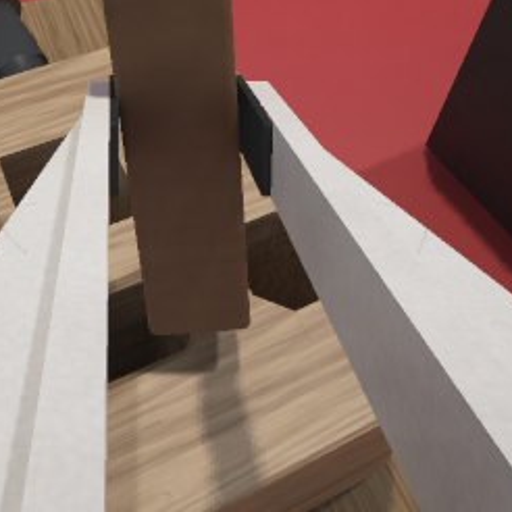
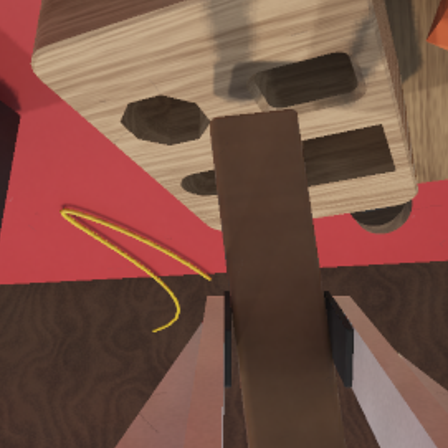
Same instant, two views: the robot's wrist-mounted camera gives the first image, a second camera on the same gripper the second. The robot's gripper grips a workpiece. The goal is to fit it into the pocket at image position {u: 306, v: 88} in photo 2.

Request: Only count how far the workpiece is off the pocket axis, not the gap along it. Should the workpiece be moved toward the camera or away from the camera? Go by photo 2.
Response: away from the camera
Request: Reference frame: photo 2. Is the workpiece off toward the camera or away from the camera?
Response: toward the camera
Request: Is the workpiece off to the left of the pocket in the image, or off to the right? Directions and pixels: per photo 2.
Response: It's off to the left.
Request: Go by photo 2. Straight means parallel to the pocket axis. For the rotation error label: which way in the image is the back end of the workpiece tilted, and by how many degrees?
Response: Right, 5°
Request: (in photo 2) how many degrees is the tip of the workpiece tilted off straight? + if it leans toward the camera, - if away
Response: +16°
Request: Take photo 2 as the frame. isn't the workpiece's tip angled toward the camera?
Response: yes
